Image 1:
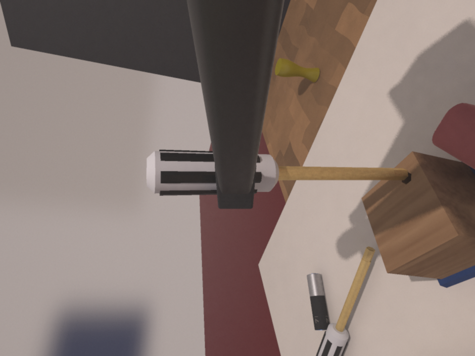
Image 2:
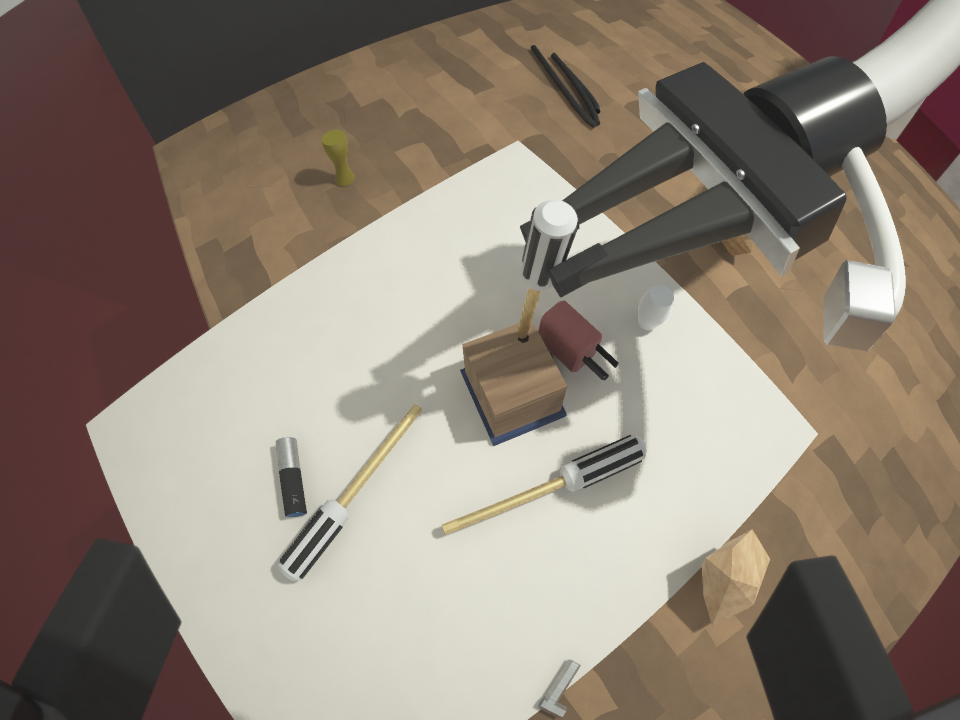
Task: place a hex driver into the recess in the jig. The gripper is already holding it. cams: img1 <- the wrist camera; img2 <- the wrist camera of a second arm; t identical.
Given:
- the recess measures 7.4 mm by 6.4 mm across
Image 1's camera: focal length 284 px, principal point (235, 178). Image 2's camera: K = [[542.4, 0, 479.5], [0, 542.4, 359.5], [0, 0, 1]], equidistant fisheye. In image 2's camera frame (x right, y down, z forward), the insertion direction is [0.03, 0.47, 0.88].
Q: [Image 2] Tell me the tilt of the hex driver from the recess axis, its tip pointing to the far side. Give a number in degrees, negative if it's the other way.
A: 10

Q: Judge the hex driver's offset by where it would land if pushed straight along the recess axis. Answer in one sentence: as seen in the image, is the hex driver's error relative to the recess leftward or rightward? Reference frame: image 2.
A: Its error is leftward.

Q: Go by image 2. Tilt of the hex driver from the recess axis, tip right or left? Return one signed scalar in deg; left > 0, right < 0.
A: 4

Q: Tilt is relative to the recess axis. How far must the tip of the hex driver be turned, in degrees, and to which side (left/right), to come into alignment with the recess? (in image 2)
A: 4 degrees, right

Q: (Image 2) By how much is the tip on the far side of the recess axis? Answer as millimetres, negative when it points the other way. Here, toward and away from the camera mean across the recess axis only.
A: 2.3

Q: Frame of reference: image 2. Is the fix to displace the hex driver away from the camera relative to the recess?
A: No
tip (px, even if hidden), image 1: (403, 174)
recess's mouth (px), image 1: (406, 177)
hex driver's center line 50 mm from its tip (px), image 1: (327, 173)
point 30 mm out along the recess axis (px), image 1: (358, 168)
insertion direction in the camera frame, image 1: [0.96, 0.16, 0.21]
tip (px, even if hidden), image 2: (521, 334)
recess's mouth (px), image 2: (523, 338)
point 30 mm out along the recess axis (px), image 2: (525, 311)
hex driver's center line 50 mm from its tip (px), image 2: (531, 301)
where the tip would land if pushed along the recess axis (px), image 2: (521, 334)
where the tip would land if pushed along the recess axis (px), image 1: (404, 174)
